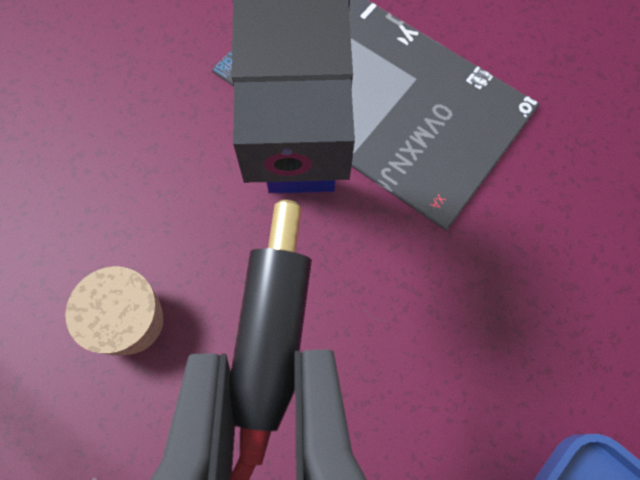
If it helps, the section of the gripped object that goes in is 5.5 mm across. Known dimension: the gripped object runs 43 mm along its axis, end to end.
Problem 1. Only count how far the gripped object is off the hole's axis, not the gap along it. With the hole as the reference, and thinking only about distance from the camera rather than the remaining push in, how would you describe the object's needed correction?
Further from the camera

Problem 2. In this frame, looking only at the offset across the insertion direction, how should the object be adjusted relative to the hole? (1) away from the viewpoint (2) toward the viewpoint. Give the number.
1

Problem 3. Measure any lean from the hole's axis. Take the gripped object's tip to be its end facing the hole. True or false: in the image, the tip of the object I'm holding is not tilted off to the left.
True

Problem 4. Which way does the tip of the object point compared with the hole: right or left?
Right

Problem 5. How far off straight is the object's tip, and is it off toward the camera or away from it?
6°, toward the camera

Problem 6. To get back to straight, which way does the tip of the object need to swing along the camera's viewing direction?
Away from the camera
